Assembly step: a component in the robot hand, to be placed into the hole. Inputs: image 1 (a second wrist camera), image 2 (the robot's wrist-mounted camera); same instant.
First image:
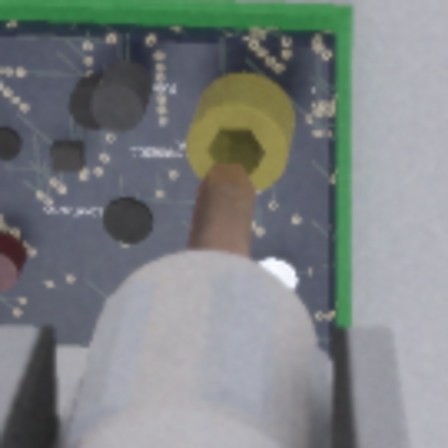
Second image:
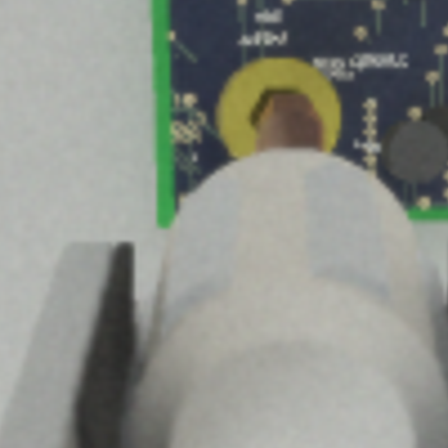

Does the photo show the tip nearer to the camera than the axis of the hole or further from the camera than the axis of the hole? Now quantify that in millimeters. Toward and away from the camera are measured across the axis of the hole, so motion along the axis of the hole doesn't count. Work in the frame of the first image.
0 mm

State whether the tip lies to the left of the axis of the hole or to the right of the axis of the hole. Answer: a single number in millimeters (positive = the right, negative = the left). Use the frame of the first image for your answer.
0

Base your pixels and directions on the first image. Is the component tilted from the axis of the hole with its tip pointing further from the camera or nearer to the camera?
Further

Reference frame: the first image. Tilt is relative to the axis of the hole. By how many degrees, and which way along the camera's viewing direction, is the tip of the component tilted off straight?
14° away from the camera

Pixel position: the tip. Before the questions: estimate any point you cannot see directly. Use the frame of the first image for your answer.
(227, 186)

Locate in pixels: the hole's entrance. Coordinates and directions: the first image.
(236, 152)

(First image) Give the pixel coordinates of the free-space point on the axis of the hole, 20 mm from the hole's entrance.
(215, 227)

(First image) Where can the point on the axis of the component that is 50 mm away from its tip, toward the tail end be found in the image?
(208, 334)

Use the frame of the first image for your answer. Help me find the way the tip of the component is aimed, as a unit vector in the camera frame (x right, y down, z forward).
[0.00, -0.28, 0.96]

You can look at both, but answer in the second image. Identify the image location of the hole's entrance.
(282, 117)

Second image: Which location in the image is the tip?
(290, 121)

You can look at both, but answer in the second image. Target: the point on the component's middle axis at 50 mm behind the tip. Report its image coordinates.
(291, 254)

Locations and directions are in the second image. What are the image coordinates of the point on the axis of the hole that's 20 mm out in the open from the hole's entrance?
(300, 122)

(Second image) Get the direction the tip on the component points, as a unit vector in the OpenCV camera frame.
[-0.01, -0.36, 0.93]

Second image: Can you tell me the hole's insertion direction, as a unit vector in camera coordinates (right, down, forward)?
[-0.12, -0.15, 0.98]

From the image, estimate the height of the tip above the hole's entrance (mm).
10 mm

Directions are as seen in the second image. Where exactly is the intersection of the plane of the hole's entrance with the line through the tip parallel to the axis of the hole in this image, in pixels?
(281, 118)

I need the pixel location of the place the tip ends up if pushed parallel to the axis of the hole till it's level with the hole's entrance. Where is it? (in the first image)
(236, 151)
